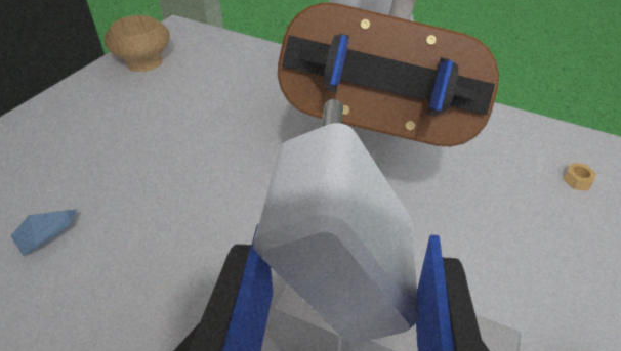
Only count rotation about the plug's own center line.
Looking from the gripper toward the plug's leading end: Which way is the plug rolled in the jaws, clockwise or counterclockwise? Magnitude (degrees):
counterclockwise, 31°
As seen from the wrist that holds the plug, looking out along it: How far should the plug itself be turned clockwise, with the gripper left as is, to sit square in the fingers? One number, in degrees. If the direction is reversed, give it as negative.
31
